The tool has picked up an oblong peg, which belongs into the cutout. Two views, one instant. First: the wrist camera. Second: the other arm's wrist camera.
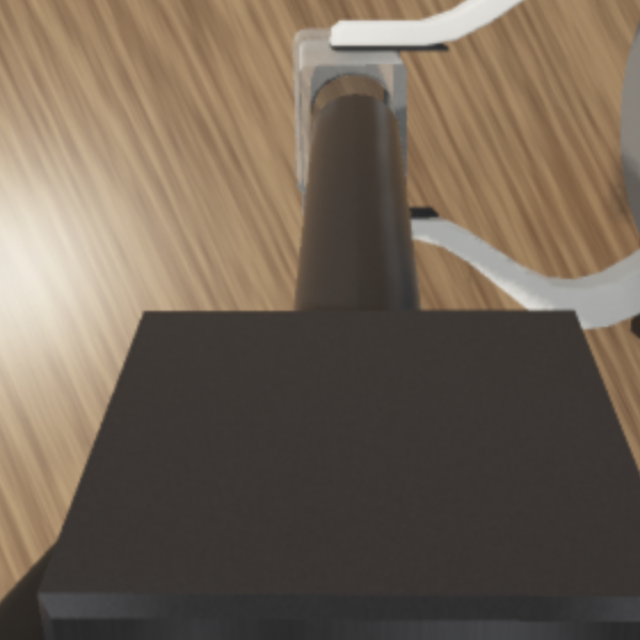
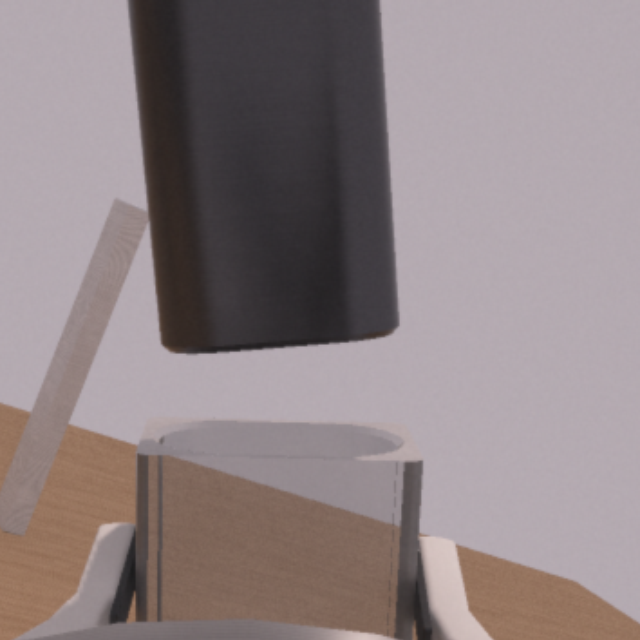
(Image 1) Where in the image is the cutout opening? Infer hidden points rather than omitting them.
[353, 152]

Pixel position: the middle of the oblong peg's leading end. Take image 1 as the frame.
[356, 169]

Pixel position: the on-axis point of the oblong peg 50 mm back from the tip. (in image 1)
[357, 311]

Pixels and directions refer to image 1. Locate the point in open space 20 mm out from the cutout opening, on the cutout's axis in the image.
[359, 182]

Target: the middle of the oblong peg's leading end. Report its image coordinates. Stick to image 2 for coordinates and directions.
[280, 341]

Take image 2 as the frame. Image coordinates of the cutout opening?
[278, 437]

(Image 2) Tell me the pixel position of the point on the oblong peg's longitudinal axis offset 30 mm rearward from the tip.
[259, 77]

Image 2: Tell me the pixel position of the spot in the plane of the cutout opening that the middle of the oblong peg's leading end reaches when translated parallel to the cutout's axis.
[277, 437]

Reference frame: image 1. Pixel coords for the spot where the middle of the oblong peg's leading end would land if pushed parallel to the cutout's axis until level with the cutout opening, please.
[353, 153]

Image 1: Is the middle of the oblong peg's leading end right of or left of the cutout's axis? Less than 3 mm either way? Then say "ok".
ok

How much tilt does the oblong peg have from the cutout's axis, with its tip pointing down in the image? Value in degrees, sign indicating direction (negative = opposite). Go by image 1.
-6

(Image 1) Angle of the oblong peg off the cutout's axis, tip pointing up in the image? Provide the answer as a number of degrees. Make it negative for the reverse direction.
6

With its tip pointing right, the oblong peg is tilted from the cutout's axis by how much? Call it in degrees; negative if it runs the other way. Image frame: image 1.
2
